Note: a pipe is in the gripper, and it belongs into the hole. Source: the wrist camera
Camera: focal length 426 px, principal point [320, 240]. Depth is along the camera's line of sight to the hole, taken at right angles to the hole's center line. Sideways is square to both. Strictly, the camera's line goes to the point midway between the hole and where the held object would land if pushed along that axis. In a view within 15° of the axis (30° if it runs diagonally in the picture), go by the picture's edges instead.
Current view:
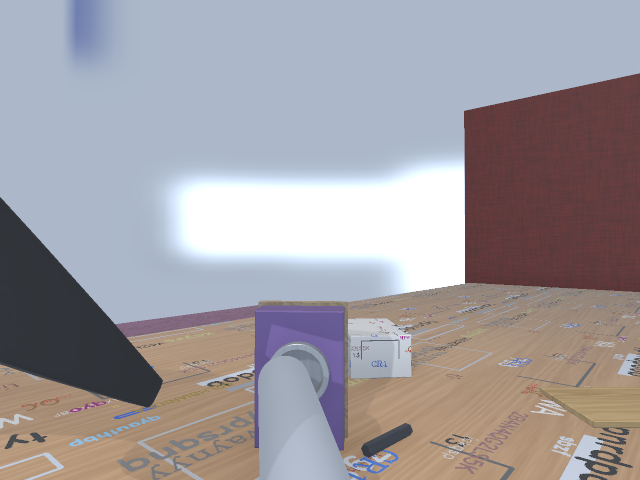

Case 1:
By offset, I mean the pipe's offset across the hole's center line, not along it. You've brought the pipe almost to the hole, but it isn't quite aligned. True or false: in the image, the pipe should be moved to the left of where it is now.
False
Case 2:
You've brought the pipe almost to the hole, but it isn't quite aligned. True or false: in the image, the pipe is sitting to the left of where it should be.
True
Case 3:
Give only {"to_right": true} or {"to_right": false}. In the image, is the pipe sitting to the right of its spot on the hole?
{"to_right": false}
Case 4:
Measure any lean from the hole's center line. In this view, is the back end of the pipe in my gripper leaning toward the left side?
No
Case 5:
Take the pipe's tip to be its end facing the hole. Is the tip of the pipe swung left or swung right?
It's swung left.
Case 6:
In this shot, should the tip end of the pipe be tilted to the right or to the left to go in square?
It should be tilted to the right.
